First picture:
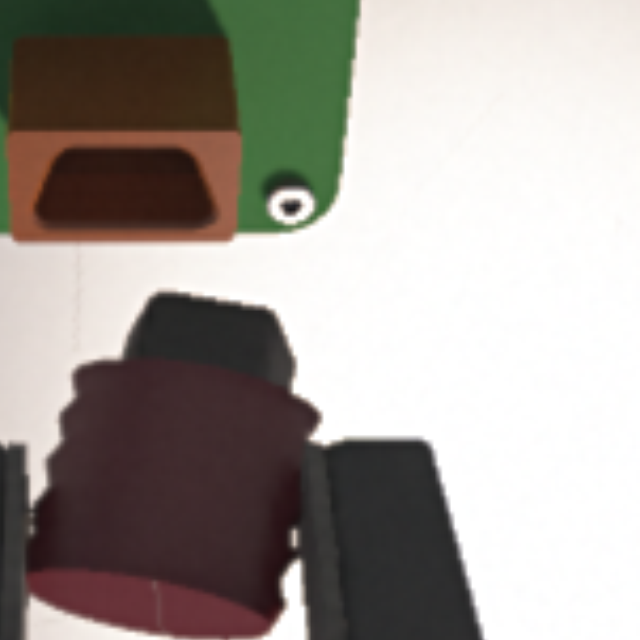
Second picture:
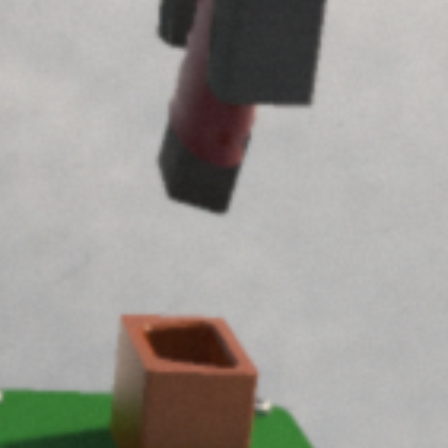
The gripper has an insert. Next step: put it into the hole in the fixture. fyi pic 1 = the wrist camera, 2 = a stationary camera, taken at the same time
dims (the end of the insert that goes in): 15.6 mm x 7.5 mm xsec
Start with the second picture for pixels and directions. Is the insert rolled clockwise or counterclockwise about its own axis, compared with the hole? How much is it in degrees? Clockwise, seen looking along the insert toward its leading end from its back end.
0°
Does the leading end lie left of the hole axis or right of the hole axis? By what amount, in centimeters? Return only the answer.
Left, 0.2 cm
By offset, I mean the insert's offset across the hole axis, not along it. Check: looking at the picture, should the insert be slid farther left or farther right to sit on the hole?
Farther right
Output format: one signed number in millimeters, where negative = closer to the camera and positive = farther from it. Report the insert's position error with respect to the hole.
7
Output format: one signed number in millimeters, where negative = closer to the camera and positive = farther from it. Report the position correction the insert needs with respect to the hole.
-7
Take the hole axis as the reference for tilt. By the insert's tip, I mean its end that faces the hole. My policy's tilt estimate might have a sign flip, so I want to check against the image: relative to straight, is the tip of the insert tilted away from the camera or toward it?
The tip is tilted away from the camera.
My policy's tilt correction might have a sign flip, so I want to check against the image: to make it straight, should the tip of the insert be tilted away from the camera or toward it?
The tip should be tilted toward the camera.
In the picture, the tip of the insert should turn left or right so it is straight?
right
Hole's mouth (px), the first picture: (124, 188)
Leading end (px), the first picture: (214, 324)
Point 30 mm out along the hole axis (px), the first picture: (128, 417)
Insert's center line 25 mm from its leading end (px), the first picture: (156, 562)
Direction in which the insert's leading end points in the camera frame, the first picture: [0.23, -0.77, 0.60]
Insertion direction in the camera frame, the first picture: [0.01, -0.71, 0.71]
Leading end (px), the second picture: (189, 184)
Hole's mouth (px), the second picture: (186, 343)
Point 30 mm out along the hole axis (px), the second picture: (211, 113)
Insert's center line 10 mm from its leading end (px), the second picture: (210, 114)
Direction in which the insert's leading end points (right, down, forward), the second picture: [-0.15, 0.84, 0.52]
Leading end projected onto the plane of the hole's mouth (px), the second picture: (175, 323)
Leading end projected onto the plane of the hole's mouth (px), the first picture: (204, 187)
